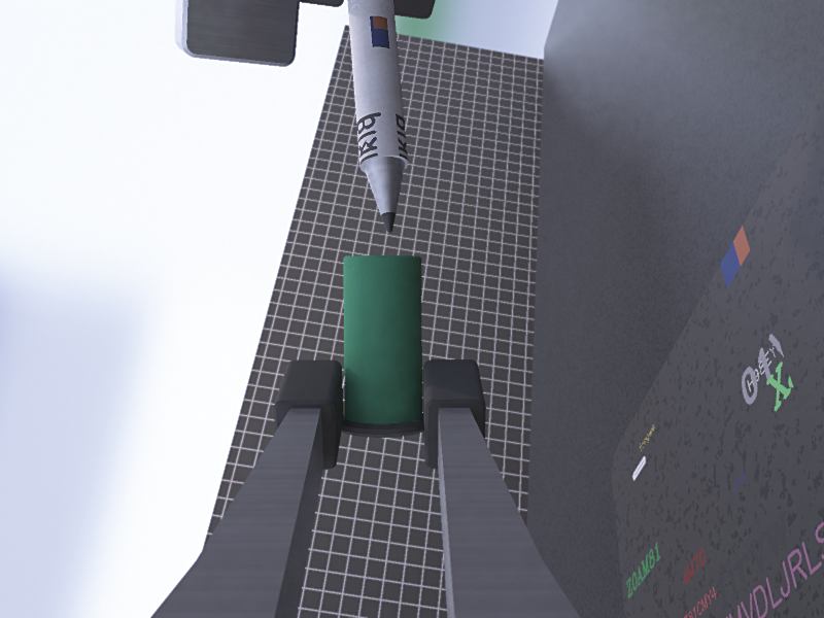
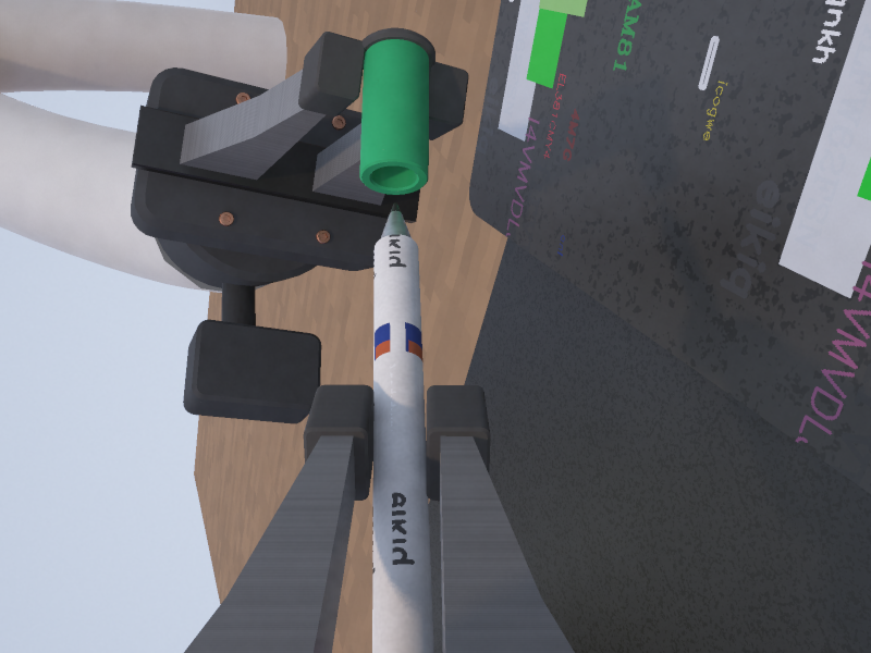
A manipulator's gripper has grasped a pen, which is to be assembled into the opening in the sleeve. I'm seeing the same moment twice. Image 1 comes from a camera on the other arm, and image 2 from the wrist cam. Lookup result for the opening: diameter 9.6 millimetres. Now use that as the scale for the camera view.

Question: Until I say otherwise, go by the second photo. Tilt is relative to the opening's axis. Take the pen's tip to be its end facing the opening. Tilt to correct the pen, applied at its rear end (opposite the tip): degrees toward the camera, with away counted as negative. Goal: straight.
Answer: -17°

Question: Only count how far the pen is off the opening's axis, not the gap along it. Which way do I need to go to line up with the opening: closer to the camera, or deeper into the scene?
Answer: Closer to the camera.

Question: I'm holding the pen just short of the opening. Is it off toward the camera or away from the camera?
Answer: It's off away from the camera.
